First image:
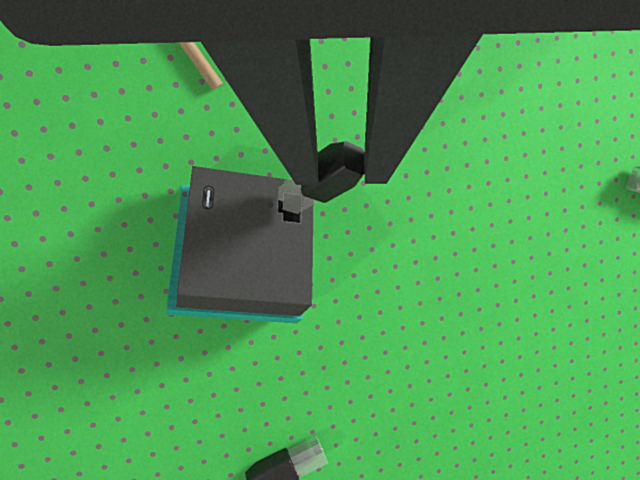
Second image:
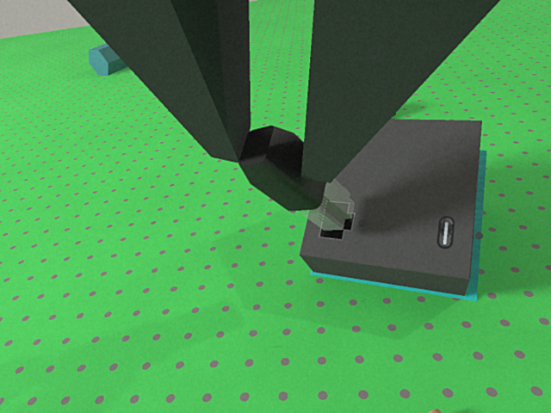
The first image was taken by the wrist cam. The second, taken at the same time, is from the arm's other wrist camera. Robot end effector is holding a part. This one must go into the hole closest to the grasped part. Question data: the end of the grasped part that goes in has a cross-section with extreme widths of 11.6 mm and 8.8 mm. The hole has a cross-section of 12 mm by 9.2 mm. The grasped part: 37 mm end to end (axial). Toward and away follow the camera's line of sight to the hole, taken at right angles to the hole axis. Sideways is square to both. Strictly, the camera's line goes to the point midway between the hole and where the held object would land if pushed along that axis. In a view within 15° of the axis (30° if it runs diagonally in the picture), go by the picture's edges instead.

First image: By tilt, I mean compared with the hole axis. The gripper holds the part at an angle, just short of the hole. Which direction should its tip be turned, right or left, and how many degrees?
Right, 19.5 degrees
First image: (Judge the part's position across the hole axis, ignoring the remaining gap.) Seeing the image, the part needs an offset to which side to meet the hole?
The right
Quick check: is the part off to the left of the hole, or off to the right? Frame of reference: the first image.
It's off to the left.
